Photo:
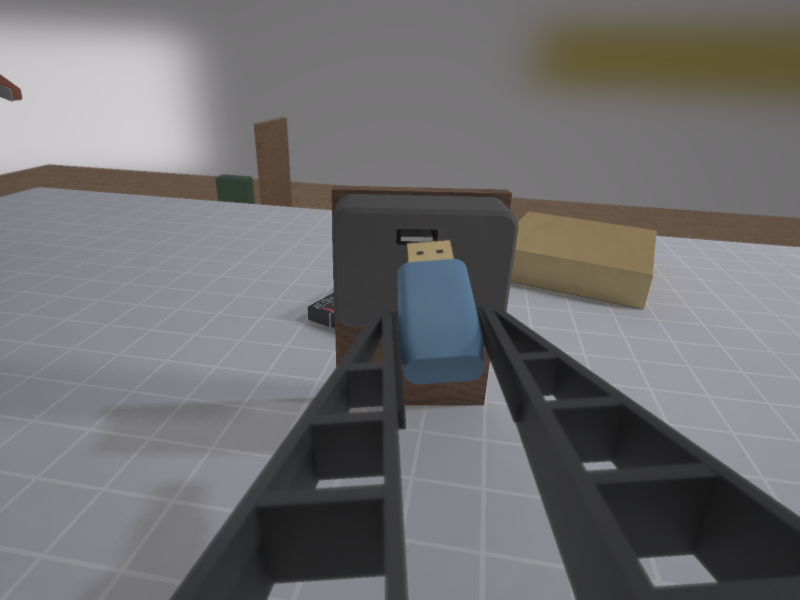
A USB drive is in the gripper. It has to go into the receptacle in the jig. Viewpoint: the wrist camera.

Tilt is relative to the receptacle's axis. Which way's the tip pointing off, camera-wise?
Toward the camera.

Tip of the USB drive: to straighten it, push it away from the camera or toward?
Away

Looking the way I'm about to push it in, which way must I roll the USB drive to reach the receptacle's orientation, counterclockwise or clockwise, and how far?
Clockwise, 7°.

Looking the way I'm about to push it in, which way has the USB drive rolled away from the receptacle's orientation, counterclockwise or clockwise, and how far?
Counterclockwise, 7°.

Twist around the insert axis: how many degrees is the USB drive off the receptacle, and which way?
7°, counterclockwise

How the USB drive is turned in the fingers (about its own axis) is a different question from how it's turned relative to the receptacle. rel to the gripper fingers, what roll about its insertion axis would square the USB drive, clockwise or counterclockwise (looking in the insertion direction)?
clockwise

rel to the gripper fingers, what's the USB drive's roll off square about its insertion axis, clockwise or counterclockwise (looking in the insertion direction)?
counterclockwise

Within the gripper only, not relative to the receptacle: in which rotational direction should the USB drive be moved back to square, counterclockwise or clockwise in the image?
Clockwise

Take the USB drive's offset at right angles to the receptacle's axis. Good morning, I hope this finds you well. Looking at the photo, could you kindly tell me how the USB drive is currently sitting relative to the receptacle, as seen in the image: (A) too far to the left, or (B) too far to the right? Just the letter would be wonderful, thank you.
B

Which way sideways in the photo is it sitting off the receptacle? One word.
right

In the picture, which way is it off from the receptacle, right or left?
right

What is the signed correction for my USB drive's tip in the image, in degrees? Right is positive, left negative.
-4°

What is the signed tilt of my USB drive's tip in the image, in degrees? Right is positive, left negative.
4°
